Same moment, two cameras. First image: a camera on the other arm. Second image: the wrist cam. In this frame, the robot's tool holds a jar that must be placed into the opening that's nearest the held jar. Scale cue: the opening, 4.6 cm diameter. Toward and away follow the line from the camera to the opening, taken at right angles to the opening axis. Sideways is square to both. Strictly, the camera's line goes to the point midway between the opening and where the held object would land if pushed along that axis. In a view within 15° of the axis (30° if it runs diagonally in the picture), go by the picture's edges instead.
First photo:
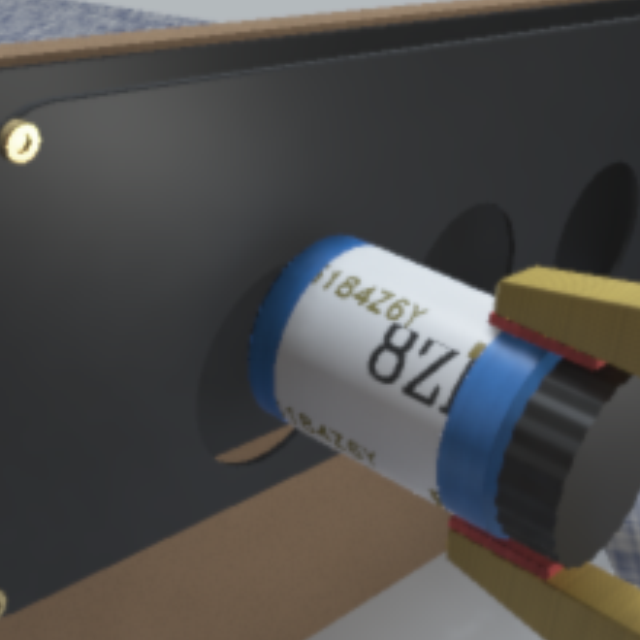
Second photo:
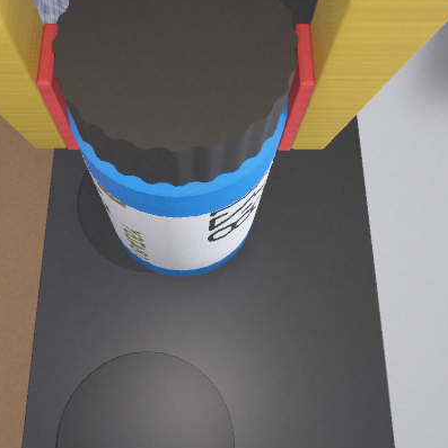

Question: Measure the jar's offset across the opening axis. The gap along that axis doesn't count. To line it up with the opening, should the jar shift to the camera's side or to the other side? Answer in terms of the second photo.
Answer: the other side
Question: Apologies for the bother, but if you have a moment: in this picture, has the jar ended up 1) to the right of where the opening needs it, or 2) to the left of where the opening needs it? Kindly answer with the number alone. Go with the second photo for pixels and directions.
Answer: 1
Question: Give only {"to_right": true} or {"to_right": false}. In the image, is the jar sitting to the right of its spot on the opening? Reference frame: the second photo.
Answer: {"to_right": true}
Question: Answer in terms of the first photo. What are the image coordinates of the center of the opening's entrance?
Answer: (276, 363)
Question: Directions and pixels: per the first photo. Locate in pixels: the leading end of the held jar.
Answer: (308, 323)
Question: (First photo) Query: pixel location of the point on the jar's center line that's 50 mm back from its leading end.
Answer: (509, 420)
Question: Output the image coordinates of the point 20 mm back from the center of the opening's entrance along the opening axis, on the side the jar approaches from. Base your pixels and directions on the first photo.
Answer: (350, 401)
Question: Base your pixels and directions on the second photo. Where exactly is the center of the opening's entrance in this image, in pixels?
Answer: (153, 198)
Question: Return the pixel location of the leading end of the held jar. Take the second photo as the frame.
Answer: (182, 211)
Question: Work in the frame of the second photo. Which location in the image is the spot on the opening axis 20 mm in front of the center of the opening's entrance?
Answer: (147, 169)
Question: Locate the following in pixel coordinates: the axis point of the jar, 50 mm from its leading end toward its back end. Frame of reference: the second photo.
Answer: (178, 118)
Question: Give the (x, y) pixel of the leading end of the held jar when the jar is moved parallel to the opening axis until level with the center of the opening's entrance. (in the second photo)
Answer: (182, 215)
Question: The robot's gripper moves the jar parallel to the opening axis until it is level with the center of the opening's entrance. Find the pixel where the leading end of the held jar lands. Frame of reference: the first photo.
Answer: (298, 318)
